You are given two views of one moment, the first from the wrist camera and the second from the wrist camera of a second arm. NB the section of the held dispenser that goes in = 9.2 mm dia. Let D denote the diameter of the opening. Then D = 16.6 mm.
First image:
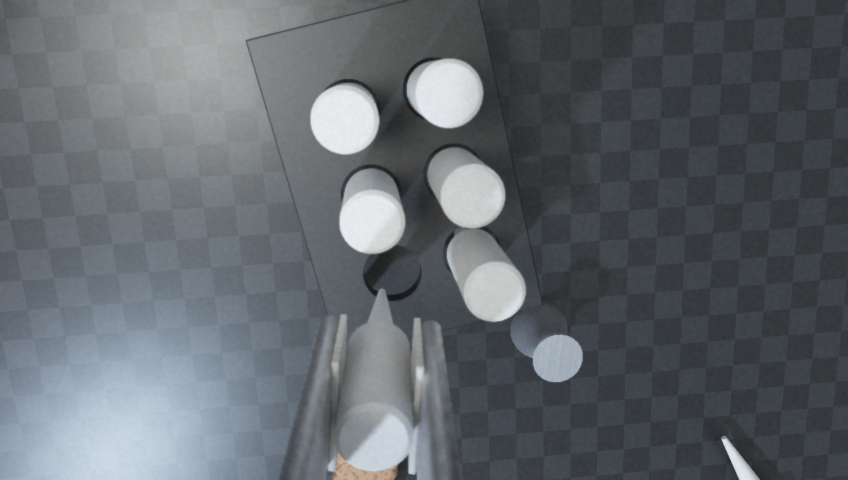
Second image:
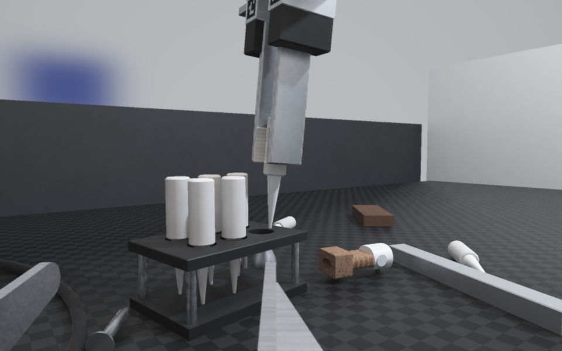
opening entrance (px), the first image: [392, 273]
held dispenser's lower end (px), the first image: [382, 291]
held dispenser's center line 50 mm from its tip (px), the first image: [376, 381]
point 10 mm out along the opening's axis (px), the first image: [393, 283]
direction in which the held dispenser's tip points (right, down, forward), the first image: [-0.04, -0.31, 0.95]
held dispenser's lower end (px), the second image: [269, 228]
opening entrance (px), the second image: [261, 231]
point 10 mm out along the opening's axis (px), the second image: [261, 216]
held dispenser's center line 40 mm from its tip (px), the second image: [275, 166]
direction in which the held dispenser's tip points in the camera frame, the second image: [-0.08, 0.99, 0.06]
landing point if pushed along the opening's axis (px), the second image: [269, 231]
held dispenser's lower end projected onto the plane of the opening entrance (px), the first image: [381, 289]

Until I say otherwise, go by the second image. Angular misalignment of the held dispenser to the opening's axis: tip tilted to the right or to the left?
left

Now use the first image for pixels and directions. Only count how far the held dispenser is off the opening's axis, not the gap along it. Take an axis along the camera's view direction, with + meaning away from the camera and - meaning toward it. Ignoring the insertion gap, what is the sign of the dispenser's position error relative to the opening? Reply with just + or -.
+

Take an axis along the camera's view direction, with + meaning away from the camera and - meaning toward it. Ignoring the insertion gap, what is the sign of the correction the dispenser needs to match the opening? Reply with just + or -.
-

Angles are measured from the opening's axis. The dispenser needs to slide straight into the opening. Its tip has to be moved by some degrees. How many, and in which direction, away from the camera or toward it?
4 degrees, away from the camera.

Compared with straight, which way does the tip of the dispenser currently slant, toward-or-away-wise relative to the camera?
Toward the camera

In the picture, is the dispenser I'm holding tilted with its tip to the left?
No

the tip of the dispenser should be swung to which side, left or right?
left
